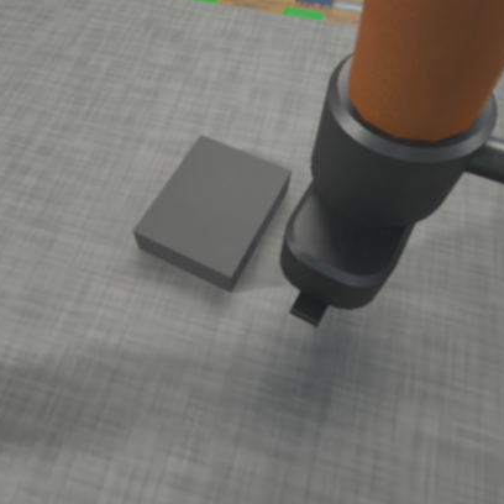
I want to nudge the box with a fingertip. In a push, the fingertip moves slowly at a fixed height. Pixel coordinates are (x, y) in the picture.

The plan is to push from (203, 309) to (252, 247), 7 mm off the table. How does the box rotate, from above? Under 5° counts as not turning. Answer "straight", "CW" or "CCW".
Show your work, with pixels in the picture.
In the picture, it goes mostly up.
The center of mass is at (215, 209).
The push's line passes right of the center of mass.
Pushing up, right of the center of mass, turns it counterclockwise.
Answer: CCW
